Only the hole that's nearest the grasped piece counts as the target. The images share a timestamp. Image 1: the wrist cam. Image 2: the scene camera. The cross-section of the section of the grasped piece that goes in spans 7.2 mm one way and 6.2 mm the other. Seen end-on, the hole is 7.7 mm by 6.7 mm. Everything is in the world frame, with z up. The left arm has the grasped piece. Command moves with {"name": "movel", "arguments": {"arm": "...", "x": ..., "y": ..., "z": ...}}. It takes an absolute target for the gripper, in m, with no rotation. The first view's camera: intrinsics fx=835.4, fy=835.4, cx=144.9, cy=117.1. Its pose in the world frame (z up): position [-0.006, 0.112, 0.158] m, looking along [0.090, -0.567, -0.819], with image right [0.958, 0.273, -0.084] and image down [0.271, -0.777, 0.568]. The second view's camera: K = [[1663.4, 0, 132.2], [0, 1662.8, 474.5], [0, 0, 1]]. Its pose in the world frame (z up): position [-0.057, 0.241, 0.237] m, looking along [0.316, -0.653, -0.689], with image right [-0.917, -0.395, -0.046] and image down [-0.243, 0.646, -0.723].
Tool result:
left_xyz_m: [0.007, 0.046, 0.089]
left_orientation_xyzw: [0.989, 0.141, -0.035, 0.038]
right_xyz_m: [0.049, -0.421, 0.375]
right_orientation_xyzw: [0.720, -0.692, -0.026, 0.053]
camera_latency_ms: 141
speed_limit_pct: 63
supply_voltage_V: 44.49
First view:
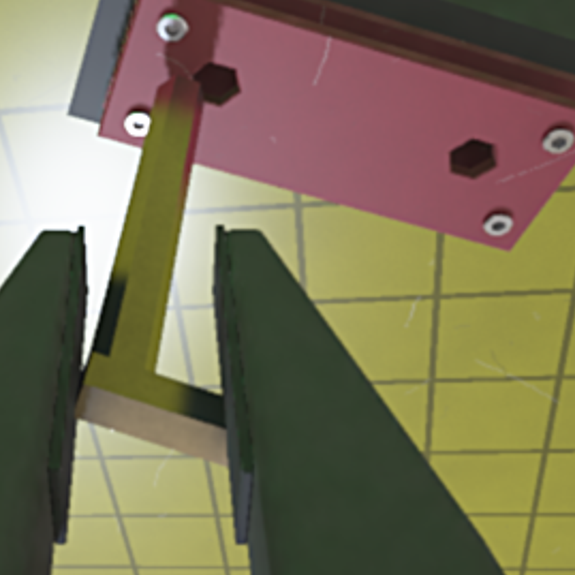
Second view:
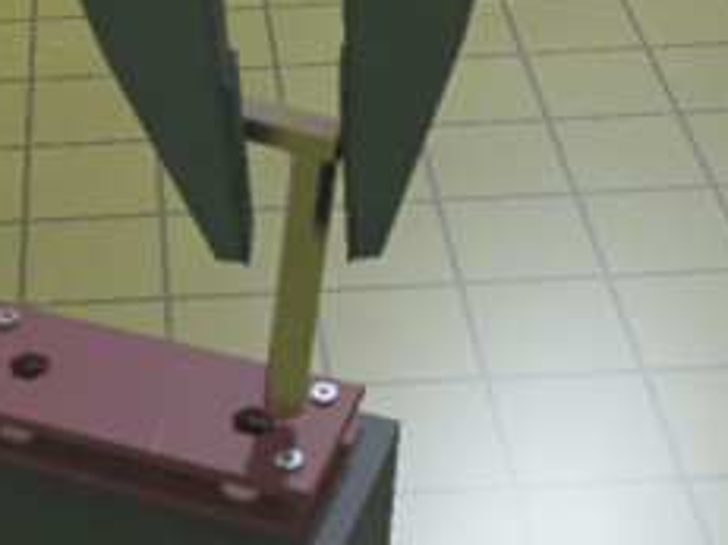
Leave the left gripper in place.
{"name": "movel", "arguments": {"arm": "left", "x": 0.007, "y": 0.046, "z": 0.089}}
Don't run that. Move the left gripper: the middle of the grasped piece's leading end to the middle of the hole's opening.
{"name": "movel", "arguments": {"arm": "left", "x": 0.012, "y": 0.047, "z": 0.086}}
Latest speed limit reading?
63%
